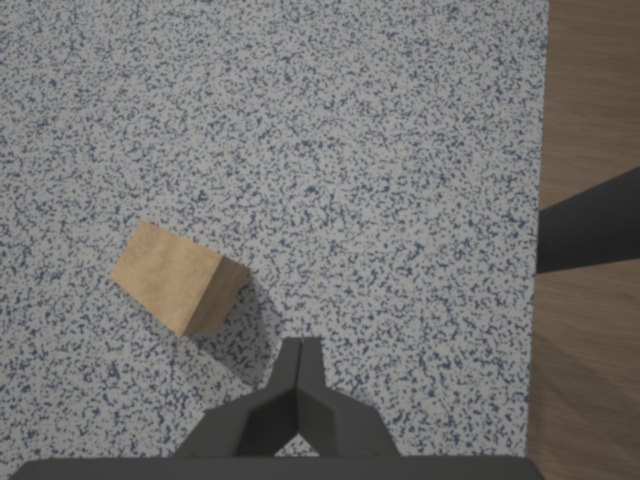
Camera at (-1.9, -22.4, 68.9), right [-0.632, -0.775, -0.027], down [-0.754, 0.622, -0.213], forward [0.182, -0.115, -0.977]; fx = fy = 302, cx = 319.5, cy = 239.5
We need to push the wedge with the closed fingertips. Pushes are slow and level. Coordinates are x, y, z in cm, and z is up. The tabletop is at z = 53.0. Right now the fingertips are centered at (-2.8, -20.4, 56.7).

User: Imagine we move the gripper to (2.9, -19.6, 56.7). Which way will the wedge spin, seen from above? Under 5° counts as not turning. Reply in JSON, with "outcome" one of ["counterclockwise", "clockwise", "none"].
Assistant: {"outcome": "counterclockwise"}

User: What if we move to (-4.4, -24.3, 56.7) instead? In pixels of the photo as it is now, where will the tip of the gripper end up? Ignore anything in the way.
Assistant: (405, 325)
